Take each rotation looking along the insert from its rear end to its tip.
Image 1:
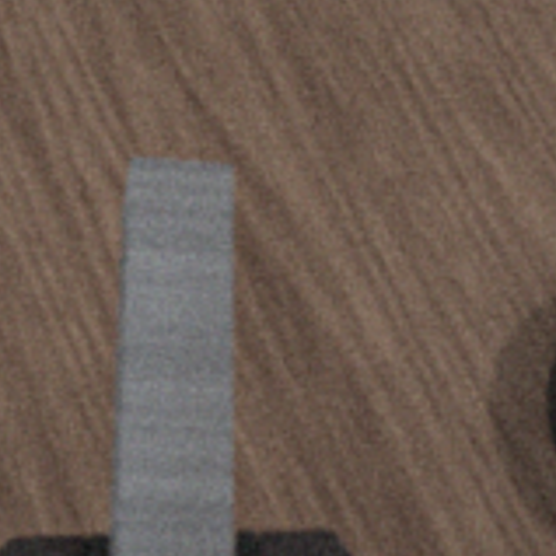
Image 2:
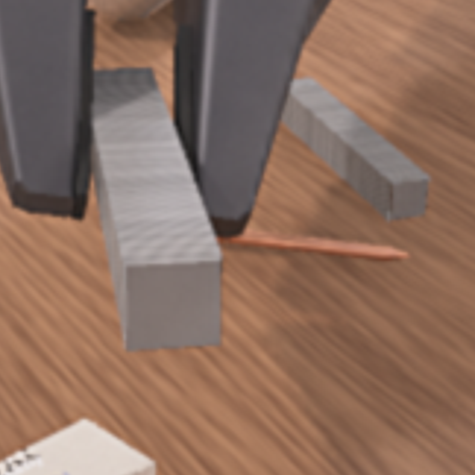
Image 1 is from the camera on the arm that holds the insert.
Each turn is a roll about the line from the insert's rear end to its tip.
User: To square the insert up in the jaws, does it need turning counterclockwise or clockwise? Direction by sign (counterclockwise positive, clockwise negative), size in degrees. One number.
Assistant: 11

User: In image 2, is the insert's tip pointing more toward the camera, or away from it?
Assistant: toward

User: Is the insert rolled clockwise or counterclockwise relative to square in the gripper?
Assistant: clockwise
